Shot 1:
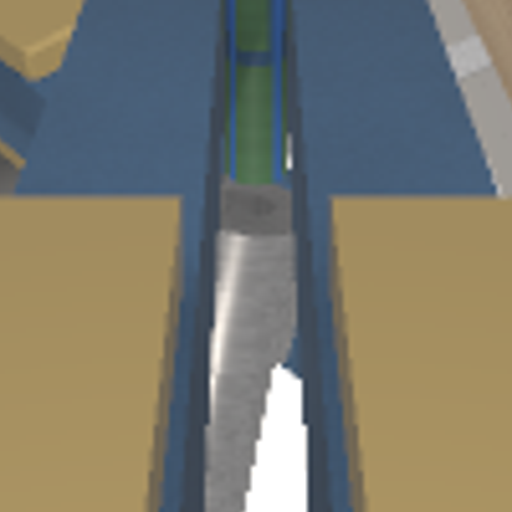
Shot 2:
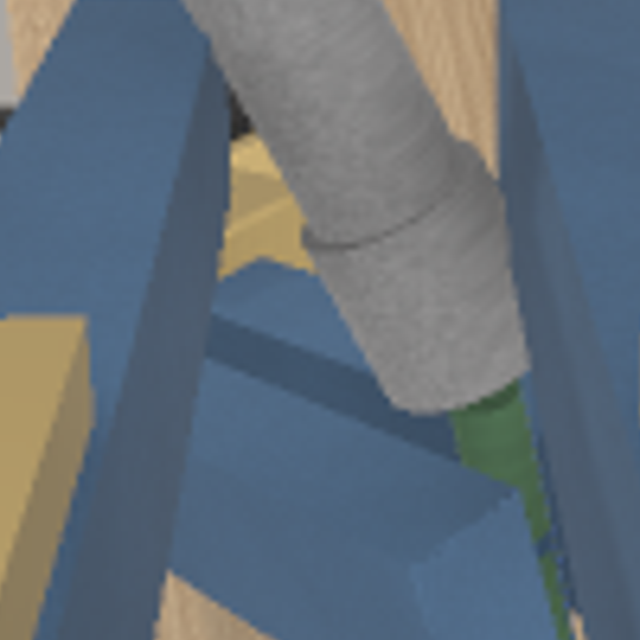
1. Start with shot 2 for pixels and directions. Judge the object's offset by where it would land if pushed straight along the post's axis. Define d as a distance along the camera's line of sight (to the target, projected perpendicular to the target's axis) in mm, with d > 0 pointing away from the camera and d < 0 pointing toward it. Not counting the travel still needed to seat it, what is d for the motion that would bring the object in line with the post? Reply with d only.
2.3

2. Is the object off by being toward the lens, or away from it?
Toward the lens, 2.3 mm.

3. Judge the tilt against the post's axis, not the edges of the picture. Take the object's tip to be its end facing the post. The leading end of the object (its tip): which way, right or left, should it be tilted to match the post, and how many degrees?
Left, 15°
